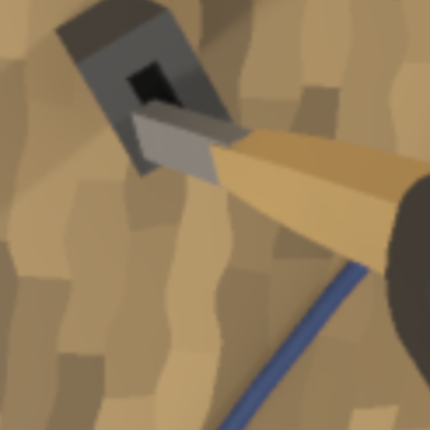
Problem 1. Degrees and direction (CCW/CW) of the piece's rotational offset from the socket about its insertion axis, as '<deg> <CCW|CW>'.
10 CW

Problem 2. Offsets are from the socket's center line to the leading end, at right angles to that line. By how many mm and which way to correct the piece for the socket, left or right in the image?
0.8 mm right

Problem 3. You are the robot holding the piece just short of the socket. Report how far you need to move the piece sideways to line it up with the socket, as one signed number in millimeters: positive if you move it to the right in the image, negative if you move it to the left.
+0.8 mm

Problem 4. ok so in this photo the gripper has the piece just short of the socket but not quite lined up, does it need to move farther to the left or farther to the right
farther to the right

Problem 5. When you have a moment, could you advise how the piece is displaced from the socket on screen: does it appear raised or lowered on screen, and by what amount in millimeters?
Lowered, 3.7 mm

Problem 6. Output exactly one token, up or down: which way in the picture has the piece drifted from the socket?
down

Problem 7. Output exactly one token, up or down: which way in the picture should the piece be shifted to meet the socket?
up

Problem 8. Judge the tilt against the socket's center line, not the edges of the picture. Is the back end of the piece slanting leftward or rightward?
It slants rightward.

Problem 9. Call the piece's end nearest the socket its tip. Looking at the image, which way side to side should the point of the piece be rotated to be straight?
Right

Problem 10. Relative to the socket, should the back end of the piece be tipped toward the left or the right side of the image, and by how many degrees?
Toward the left side, 29 degrees
